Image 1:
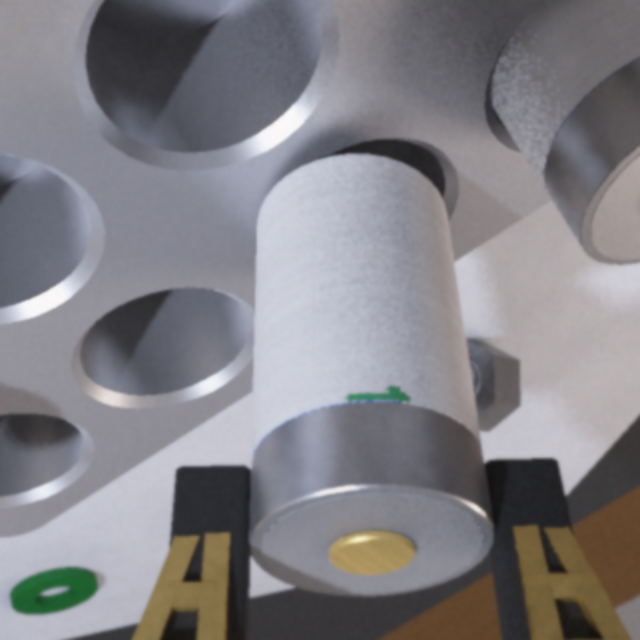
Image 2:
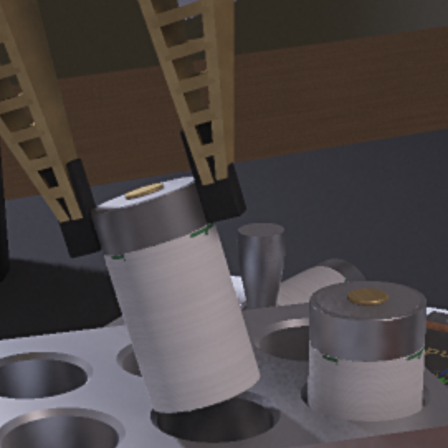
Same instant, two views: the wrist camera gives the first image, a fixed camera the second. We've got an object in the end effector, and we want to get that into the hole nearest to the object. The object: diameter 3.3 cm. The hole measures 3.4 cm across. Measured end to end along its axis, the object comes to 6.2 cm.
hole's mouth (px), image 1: (362, 221)
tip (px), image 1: (352, 228)
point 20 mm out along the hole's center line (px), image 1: (401, 304)
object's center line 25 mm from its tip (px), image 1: (358, 340)
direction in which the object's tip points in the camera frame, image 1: [-0.02, -0.81, 0.58]
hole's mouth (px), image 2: (214, 414)
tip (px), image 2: (206, 392)
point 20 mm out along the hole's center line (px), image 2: (213, 350)
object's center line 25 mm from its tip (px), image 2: (181, 312)
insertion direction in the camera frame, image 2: [0.06, 0.92, 0.39]
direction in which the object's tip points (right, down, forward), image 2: [0.31, 0.93, 0.21]
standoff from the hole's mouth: 5 mm
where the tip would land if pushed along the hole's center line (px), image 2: (206, 406)
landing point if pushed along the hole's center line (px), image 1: (343, 209)

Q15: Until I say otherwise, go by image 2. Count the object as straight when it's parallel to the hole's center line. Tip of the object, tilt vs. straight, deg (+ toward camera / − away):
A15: 9°

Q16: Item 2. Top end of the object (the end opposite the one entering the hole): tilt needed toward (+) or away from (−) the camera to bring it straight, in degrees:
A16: 9°

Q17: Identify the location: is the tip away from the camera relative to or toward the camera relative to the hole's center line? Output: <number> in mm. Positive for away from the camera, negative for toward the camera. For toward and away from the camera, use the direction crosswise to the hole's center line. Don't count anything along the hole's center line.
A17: 5

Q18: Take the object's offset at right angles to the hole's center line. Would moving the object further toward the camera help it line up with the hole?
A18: Yes

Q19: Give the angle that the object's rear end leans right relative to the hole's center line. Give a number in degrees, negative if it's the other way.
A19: -15

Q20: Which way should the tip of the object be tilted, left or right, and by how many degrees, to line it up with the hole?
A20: Left, 15 degrees

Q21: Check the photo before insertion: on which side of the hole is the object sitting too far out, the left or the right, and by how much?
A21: The left, 2 mm

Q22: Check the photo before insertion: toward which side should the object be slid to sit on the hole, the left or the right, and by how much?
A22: The right, 2 mm
